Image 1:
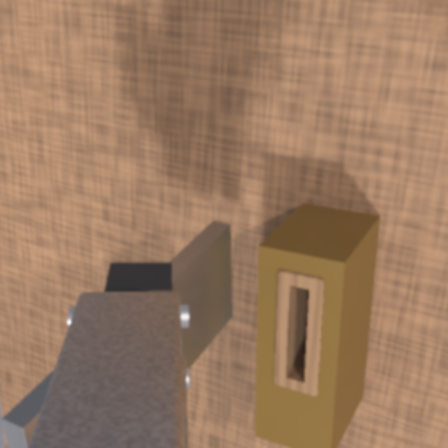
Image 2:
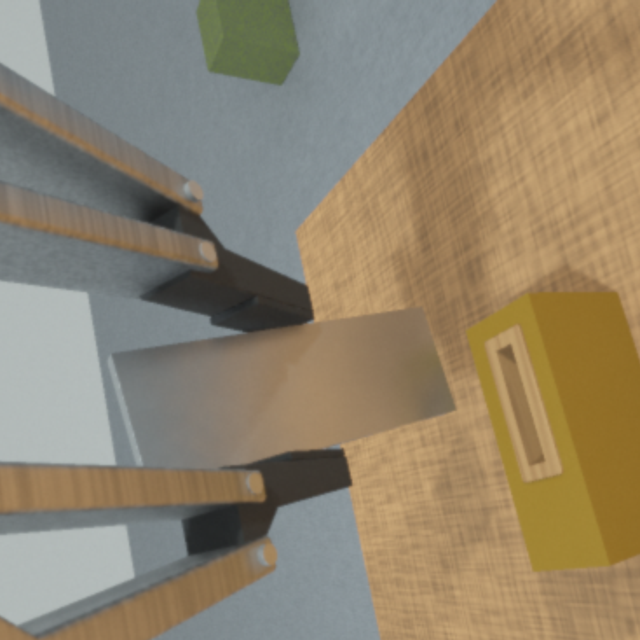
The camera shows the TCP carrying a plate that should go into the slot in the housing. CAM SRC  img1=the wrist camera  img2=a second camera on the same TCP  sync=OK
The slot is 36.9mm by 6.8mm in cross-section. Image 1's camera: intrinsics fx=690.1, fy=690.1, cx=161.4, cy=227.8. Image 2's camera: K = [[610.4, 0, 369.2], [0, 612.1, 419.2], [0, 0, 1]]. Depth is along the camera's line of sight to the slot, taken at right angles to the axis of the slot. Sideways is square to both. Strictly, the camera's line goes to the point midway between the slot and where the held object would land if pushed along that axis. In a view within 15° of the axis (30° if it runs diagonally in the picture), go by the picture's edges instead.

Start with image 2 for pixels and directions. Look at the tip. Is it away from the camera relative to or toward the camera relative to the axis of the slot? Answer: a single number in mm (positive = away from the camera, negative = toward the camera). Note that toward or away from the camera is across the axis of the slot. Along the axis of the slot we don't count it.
28.6

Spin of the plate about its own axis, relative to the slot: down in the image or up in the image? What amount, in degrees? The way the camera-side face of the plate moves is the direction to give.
Down, 2°

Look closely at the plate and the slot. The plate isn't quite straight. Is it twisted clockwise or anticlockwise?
clockwise

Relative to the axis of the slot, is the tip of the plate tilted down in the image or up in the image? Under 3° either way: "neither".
Up

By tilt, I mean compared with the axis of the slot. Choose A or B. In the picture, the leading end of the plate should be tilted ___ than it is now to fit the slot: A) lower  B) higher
A
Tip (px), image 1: x=223, y=269
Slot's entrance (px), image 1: x=297, y=335
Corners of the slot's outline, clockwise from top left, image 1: x=289, y=285, x=309, y=289, x=304, y=383, x=286, y=377
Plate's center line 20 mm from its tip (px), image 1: x=194, y=301
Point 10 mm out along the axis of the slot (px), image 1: x=286, y=350
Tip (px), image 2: x=434, y=360
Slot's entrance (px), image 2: x=520, y=404
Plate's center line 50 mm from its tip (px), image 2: x=302, y=388
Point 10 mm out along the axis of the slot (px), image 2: x=496, y=408
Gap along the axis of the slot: 7.9 mm
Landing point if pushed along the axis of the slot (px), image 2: x=452, y=359
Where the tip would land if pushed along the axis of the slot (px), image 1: x=233, y=260
